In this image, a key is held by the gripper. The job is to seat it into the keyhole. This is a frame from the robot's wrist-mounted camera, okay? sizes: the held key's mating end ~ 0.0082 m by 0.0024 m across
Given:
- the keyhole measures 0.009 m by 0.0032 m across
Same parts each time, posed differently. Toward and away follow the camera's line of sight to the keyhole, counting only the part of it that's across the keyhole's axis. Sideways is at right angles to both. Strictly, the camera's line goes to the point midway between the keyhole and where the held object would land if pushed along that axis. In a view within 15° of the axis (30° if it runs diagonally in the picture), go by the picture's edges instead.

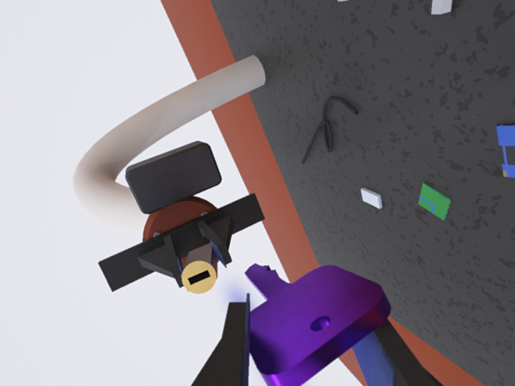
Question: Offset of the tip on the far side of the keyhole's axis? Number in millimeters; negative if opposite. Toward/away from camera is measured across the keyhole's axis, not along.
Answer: -9.9
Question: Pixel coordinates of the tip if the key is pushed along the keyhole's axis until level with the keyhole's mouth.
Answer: (248, 251)
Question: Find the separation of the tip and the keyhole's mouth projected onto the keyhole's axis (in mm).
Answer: 20.6 mm

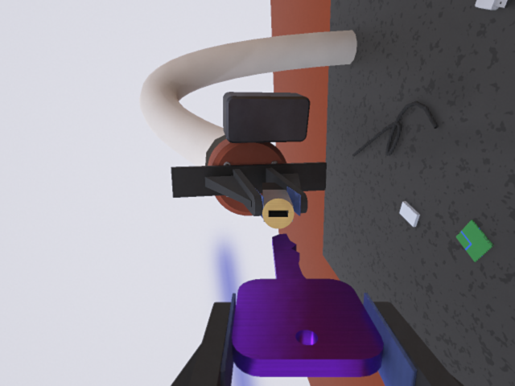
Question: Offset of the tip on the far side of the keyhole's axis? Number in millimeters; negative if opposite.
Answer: 0.0
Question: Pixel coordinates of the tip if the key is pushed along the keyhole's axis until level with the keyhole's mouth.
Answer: (278, 213)
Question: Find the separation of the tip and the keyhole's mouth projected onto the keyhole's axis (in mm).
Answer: 29.2 mm

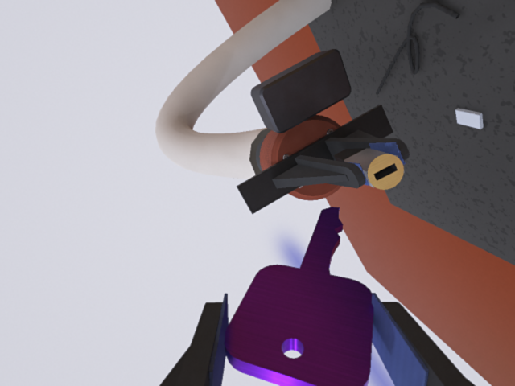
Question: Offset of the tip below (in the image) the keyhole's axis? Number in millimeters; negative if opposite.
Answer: 9.1
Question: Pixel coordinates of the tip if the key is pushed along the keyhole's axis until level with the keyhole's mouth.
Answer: (322, 194)
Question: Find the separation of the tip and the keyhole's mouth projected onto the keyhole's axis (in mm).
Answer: 22.1 mm

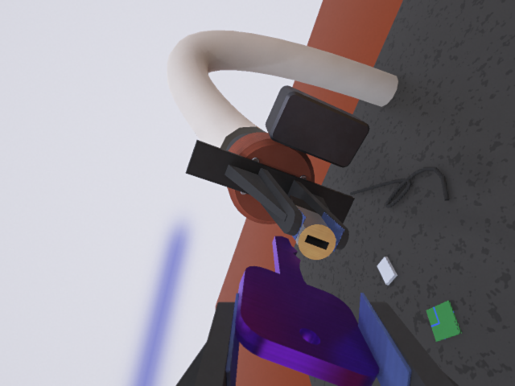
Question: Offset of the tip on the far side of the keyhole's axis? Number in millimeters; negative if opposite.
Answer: -7.6
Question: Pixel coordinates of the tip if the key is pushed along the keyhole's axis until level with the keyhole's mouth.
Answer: (282, 234)
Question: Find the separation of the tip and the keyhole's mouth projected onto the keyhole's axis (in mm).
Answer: 6.6 mm

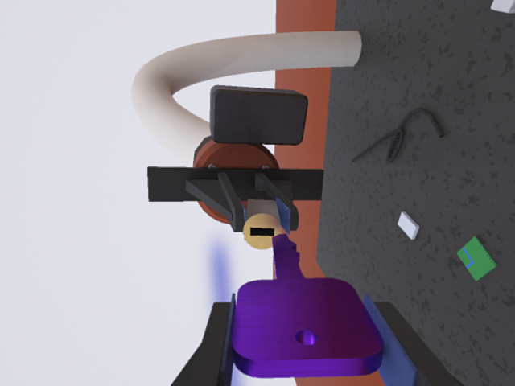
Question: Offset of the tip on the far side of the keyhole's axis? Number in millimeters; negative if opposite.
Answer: 1.0
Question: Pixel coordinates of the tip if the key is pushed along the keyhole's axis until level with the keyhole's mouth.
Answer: (282, 232)
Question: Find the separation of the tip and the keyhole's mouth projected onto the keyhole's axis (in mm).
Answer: 5.0 mm

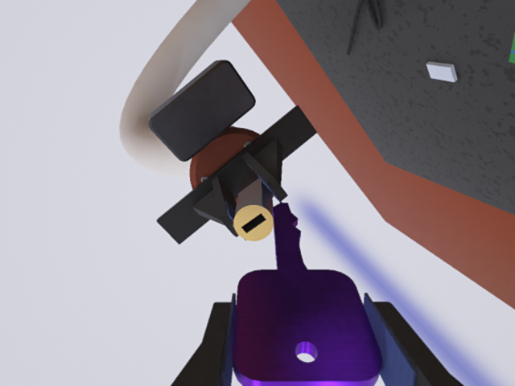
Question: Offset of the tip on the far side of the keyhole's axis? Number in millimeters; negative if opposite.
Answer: -6.8
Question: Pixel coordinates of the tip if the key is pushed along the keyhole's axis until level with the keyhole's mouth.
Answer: (283, 203)
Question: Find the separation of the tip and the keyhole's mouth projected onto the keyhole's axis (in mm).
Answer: 1.8 mm

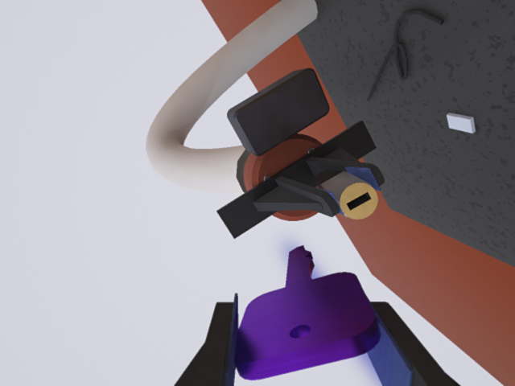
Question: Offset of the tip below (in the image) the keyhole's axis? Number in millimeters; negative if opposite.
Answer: 15.2
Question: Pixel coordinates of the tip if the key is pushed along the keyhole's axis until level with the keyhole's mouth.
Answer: (298, 239)
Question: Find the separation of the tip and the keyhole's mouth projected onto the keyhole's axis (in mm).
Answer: 9.5 mm

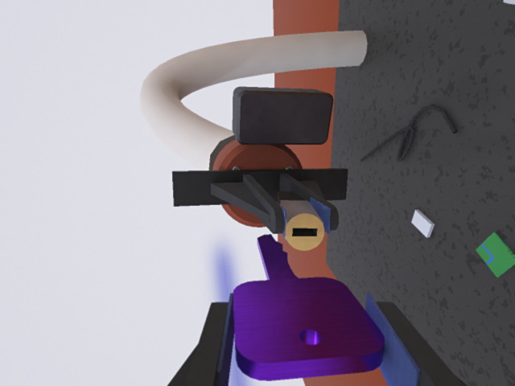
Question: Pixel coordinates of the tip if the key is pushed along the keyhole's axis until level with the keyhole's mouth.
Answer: (267, 234)
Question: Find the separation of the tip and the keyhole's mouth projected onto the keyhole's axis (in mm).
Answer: 2.9 mm
